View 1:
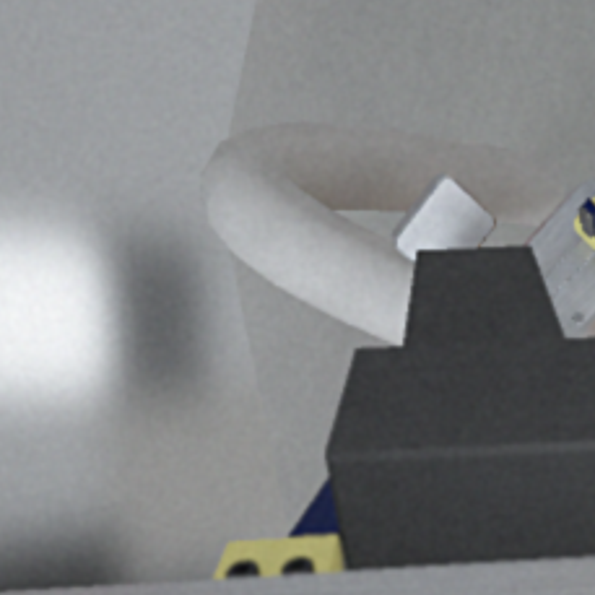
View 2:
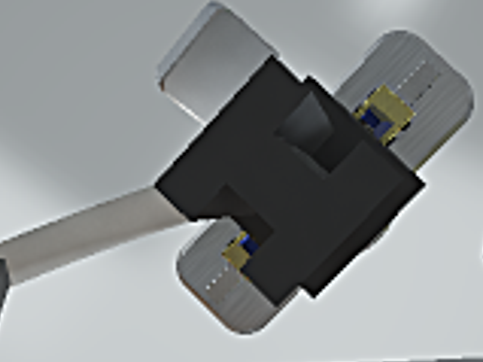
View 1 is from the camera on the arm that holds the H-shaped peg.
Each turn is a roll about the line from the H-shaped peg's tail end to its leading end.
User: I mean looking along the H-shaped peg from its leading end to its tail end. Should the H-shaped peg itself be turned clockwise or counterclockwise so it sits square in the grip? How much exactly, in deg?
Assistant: 0 degrees
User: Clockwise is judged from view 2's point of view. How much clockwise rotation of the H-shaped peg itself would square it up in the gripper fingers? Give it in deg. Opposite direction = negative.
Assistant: 0
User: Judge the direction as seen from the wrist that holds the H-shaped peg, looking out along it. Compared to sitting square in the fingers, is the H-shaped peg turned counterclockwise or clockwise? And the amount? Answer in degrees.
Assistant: 0 degrees
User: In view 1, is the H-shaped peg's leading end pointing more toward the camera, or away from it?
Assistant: away
